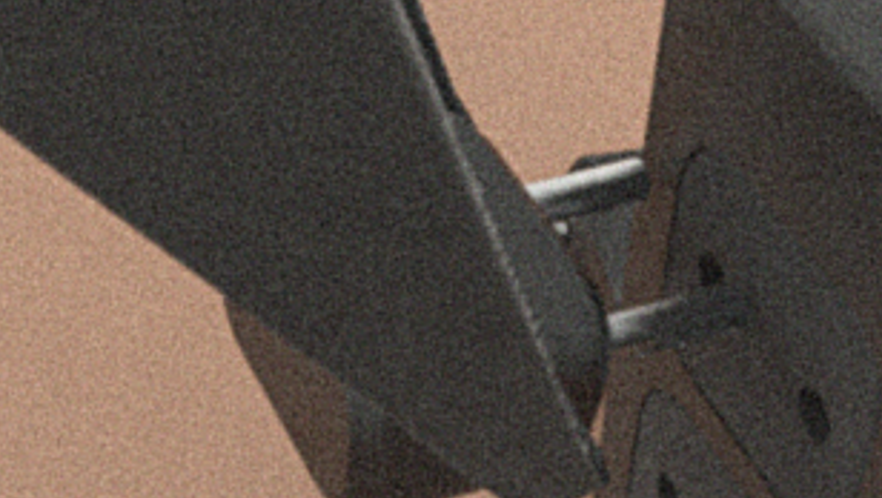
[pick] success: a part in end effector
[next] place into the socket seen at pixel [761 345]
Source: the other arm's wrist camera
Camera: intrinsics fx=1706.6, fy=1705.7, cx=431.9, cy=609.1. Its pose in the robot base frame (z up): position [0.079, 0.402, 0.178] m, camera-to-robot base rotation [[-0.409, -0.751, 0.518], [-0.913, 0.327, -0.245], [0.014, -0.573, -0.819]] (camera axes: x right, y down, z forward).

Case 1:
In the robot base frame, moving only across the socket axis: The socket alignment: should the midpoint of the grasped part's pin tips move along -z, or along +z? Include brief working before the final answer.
Move down in the image ≈ 11.6 mm, along [-0.77, 0.00, -0.64]
Move farther from the camera ≈ -6.0 mm, along [0.64, 0.00, -0.77]
z: 11.6 × -0.64 + -6.0 × -0.77 = -2.8 mm
Answer: -z
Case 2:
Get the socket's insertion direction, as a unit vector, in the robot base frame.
[0.00, -1.00, 0.00]
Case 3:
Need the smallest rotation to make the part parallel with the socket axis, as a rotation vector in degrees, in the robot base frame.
[-5, 0, -1]
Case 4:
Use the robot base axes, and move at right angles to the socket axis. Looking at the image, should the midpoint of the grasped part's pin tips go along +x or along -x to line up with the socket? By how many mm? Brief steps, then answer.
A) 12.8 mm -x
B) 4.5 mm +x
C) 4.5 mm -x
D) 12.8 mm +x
Move down in the image ≈ 11.6 mm, along [-0.77, 0.00, -0.64]
Move farther from the camera ≈ -6.0 mm, along [0.64, 0.00, -0.77]
x: 11.6 × -0.77 + -6.0 × 0.64 = -12.8 mm
Answer: A
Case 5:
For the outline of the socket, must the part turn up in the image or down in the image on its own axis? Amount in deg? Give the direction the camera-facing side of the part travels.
0°
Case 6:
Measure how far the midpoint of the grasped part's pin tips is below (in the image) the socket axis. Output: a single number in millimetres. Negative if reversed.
-11.6
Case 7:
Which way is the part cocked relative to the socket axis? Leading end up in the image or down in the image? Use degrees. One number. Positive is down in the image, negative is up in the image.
+2
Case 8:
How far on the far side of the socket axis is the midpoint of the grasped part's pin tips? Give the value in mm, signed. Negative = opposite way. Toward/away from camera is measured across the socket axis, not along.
+6.0
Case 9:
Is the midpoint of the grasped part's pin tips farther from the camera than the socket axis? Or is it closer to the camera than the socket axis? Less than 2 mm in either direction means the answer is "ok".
farther
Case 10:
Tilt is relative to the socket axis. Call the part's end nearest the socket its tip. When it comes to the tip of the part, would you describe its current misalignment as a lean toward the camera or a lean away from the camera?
Away
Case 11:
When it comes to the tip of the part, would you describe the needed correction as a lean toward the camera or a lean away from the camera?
Toward
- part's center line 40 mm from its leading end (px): [311, 338]
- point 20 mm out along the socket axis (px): [573, 407]
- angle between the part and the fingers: 59°
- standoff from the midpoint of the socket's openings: 1.1 mm
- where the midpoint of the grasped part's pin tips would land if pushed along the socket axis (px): [699, 237]
